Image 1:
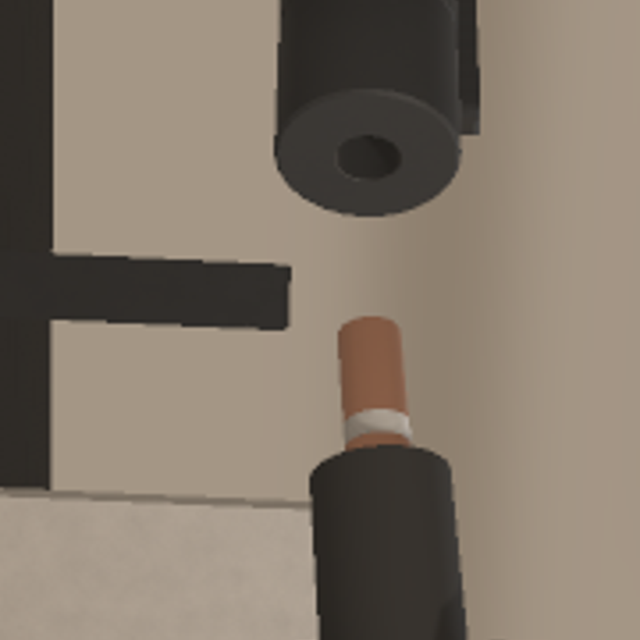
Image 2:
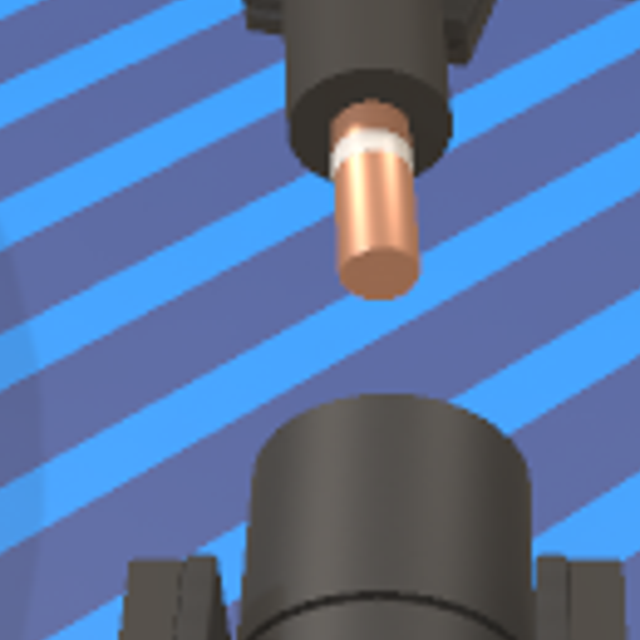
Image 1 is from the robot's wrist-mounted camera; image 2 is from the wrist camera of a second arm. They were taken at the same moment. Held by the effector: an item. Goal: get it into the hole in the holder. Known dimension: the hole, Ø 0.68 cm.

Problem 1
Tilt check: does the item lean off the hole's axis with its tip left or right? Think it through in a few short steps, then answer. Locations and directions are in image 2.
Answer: Tip at [379, 275]
30 mm back along its center line: [362, 13]
If it were straight, that would be at [392, 30]
The difference has a component of 30.1 px left
At about 11.67 px/mm, that's 30.1 / 11.67 = 2.6 mm
Its back end leans asin(2.6 / 30) = 5° that way, so its tip points right
=> right
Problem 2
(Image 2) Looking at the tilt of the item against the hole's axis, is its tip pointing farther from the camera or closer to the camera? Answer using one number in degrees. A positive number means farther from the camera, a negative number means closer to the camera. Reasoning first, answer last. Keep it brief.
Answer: Tip at [379, 275]
30 mm back along its center line: [362, 13]
If it were straight, that would be at [392, 30]
The difference has a component of 16.5 px closer to the camera
At about 9.39 px/mm, that's 16.5 / 9.39 = 1.8 mm
Its back end leans asin(1.8 / 30) = 3° that way, so its tip points farther from the camera
=> 3
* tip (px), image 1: [368, 332]
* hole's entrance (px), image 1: [367, 159]
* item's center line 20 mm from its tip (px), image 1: [383, 516]
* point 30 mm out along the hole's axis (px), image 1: [367, 402]
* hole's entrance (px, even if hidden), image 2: [392, 482]
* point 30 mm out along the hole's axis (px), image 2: [403, 193]
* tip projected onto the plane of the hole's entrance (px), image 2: [369, 482]
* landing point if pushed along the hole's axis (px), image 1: [369, 169]
